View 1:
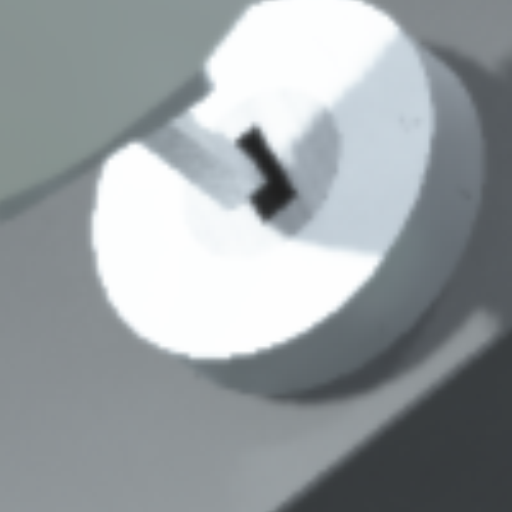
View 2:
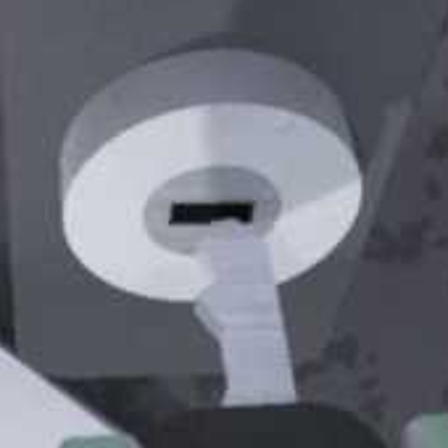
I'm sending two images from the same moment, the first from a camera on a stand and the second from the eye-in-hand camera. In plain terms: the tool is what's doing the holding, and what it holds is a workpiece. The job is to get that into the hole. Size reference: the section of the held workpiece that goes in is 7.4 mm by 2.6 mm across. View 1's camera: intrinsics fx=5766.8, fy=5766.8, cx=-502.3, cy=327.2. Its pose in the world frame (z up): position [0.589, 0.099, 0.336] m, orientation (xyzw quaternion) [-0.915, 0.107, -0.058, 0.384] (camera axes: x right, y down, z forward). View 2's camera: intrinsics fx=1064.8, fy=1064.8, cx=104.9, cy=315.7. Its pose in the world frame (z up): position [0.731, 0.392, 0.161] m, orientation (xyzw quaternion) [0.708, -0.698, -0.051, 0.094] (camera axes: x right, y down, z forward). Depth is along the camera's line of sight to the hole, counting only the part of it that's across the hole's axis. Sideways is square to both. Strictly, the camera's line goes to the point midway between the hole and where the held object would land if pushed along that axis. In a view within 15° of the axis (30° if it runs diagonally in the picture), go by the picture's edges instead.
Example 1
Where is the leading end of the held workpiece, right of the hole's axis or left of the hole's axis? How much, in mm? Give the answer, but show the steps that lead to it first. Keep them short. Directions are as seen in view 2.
Tip at (223, 229), hole at (211, 213)
Gap along the axis ≈ 1.2 mm
Pushed straight in, it lands at (222, 219)
Its miss has a component of 9.3 px right
Scale that way ≈ 10.52 px/mm
Offset = 9.3 / 10.52 = 0.9 mm
Final answer: 0.9 mm right
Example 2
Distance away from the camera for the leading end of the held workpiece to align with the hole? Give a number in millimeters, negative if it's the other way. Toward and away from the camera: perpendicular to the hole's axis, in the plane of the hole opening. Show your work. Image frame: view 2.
View 2: tip at (223, 229), hole at (211, 213)
View 1: tip at (245, 185), hole at (260, 173)
Let g be the gap along the axis, d the offset away from view 2's camera, and s the offset to the right in view 2
s ≈ 0.9 mm
In view 2 it looks 1.7 mm out along the axis: 0.77 g + 0.64 d = 1.7
In view 1 it looks 1.3 mm across the axis (down is positive): 1.0 d + 0.09 s = 1.3
Solving: g = 1.2 mm, d = 1.2 mm
Final answer: -1.2
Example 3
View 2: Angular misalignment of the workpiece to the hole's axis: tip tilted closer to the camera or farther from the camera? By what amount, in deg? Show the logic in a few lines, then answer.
If it were straight, the workpiece would be seen about 51° from end-on
It's seen about 51° from end-on
Its rear end leans 51 - 51 = 0°
Final answer: 0°
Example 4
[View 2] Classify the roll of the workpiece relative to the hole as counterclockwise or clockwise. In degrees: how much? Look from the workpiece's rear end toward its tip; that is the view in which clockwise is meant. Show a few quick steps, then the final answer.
Across its tip, its midline runs from (212, 230) to (235, 229)
Matched to the hole, that would run from (212, 229) to (235, 229)
So it's rolled about 2° counterclockwise
Final answer: 2° counterclockwise
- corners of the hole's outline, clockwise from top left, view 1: (221, 150), (257, 121), (299, 196), (263, 225)
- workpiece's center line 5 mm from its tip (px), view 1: (206, 155)
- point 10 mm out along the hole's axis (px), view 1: (181, 112)
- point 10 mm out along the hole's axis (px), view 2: (224, 298)
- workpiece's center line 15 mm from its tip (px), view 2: (243, 361)
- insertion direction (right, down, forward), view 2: [-0.05, -0.82, 0.57]
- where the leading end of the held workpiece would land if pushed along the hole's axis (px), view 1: (255, 192)
